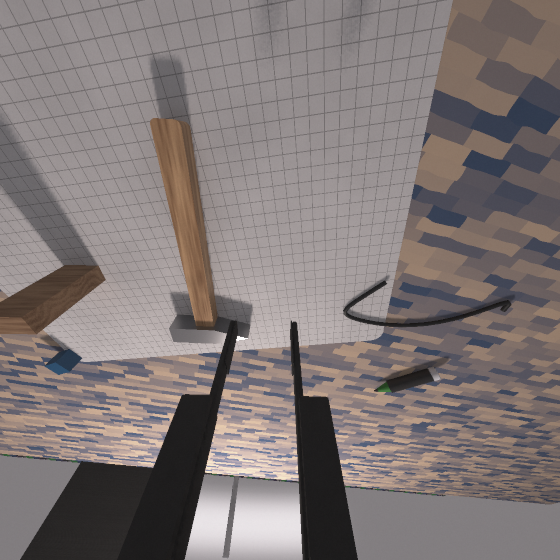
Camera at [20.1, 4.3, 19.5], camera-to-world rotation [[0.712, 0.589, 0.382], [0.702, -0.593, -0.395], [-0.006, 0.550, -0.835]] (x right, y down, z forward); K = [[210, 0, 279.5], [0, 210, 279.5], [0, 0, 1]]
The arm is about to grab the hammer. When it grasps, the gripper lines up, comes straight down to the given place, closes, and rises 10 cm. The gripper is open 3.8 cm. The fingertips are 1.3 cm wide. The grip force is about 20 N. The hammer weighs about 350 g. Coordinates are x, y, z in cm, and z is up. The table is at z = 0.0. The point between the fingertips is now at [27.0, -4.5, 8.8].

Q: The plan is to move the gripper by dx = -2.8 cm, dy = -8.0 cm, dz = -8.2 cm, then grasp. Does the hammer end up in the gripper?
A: Yes.

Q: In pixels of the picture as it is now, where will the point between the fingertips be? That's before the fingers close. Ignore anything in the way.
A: [203, 296]

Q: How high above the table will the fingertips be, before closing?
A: 0.6 cm
